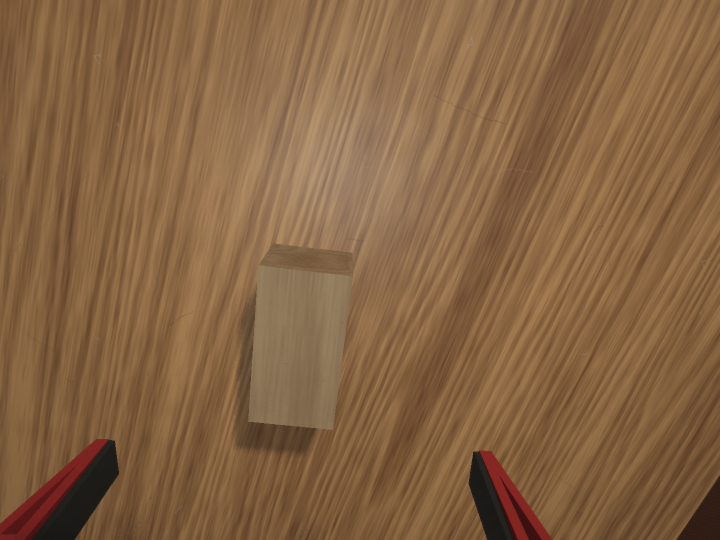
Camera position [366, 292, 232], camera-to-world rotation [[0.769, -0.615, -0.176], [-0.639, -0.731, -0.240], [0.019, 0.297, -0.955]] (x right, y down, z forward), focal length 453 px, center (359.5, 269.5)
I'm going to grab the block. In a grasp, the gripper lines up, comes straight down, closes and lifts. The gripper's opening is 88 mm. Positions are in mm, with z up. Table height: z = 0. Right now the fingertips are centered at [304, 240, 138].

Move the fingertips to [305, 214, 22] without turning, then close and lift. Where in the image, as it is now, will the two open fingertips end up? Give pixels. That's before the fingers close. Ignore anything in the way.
[272, 329] and [445, 336]

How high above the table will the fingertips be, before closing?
22 mm

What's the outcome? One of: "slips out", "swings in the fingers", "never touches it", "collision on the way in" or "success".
collision on the way in

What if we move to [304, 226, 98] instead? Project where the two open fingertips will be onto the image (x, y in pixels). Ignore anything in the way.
[207, 400] and [464, 409]

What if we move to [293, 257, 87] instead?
[131, 343] and [382, 352]

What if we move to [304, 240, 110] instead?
[162, 394] and [448, 403]

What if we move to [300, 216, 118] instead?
[202, 469] and [488, 477]

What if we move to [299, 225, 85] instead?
[210, 391] and [448, 400]

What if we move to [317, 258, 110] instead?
[148, 327] and [448, 338]

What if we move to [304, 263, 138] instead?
[41, 393] and [414, 406]
